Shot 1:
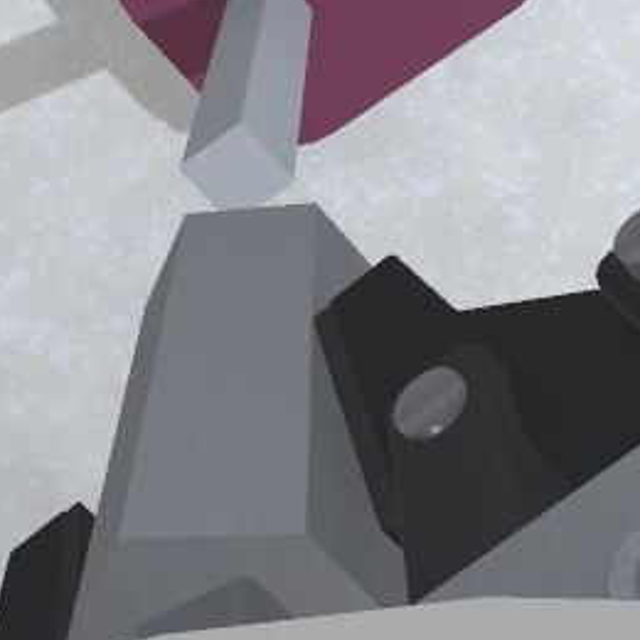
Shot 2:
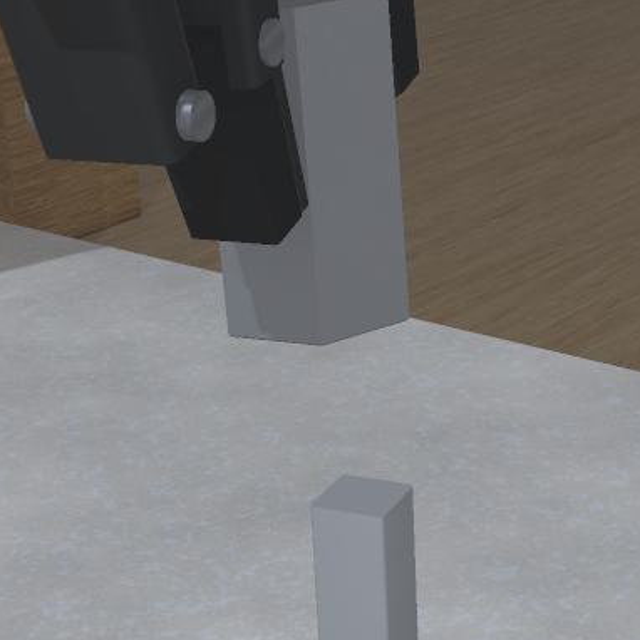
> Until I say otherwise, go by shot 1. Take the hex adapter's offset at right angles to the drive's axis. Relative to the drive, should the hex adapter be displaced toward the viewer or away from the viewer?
Away from the viewer
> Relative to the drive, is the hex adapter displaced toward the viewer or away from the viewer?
Toward the viewer
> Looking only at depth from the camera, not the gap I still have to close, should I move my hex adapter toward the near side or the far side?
Toward the far side.
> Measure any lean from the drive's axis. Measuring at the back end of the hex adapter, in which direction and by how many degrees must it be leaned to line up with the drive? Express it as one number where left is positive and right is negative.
+1.5°
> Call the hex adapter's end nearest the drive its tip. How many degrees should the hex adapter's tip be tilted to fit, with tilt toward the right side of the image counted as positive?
1.5°
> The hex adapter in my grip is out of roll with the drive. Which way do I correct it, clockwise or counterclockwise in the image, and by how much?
Counterclockwise, by 1.6°.
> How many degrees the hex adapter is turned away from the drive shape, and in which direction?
1.6° clockwise
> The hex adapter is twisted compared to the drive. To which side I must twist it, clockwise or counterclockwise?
Counterclockwise
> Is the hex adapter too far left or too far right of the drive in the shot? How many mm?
Right, 5.0 mm
